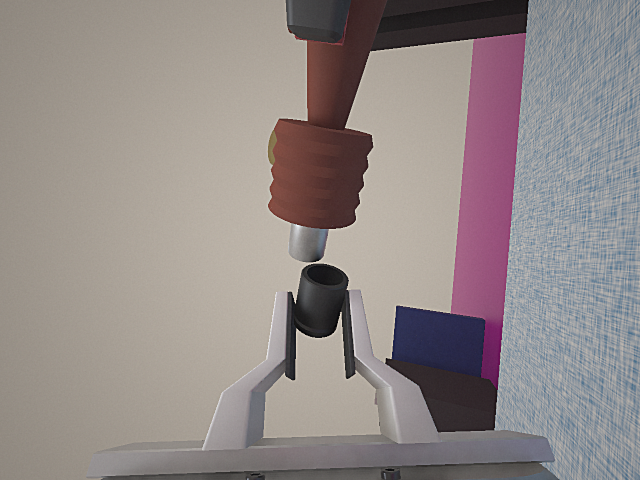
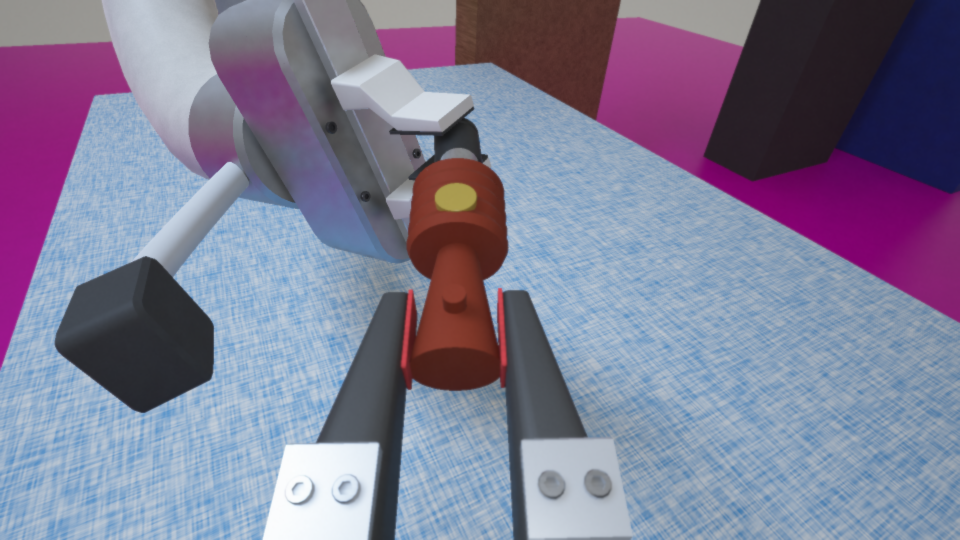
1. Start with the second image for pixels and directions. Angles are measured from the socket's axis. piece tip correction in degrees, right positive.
-4
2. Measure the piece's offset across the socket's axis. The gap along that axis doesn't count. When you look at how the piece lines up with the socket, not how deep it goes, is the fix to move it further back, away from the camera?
Yes
